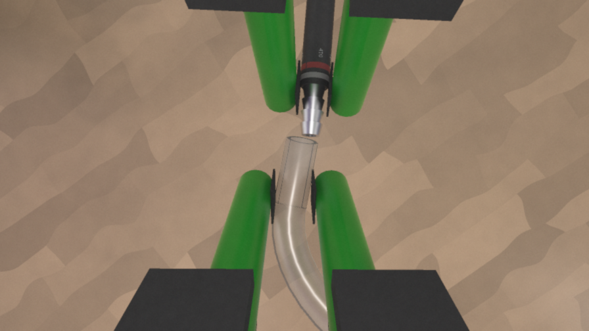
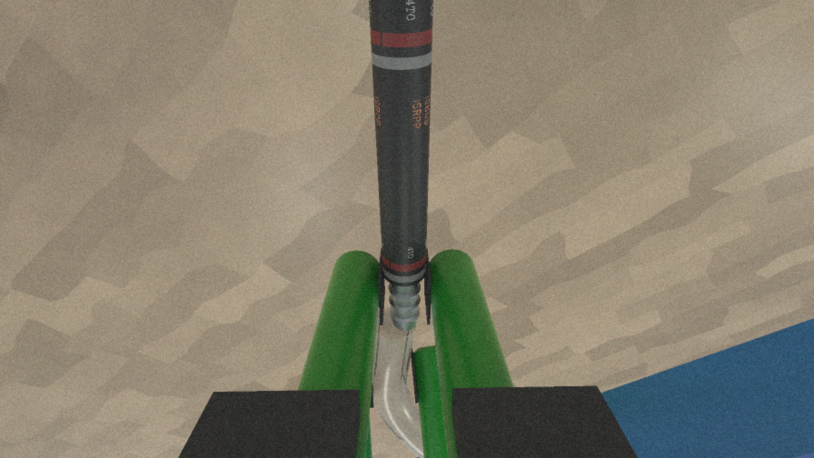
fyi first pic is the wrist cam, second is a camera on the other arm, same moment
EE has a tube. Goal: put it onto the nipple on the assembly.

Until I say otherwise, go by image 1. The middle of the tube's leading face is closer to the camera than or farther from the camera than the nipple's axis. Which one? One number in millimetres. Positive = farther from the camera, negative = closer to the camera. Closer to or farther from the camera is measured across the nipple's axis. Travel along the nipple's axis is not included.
1.5
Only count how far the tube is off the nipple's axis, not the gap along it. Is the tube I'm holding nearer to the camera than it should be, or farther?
It's farther than it should be.
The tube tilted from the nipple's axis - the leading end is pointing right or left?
right
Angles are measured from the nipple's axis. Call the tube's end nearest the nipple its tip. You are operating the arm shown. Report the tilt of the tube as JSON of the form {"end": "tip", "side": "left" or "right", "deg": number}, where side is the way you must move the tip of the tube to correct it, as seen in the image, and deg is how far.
{"end": "tip", "side": "left", "deg": 6.1}
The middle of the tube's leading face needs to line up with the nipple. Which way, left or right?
right
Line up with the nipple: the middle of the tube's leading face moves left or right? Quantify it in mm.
right, 3.2 mm
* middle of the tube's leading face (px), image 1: [302, 140]
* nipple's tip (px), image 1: [310, 135]
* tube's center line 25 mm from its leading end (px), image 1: [290, 201]
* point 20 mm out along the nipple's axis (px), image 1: [306, 185]
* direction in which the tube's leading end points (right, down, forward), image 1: [0.19, -0.98, 0.10]
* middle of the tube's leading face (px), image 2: [394, 322]
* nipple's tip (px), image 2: [405, 321]
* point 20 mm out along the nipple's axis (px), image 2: [405, 361]
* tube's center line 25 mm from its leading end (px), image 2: [388, 371]
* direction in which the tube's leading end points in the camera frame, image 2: [0.10, -0.81, -0.58]
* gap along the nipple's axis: 1.9 mm
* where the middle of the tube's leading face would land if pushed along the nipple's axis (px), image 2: [394, 318]
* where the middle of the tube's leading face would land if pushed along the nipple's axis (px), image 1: [302, 135]
